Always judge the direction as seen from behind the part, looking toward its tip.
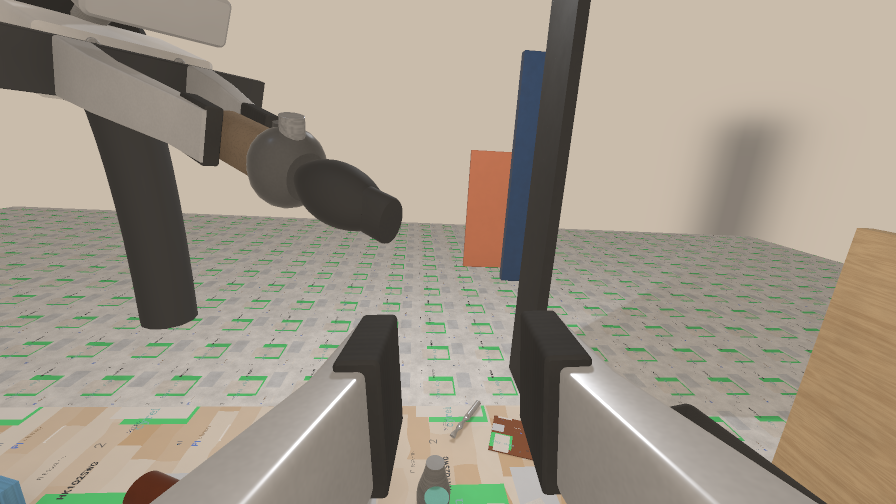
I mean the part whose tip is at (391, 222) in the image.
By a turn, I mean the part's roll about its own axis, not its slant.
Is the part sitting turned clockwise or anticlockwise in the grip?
clockwise
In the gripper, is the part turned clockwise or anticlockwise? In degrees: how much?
11° clockwise
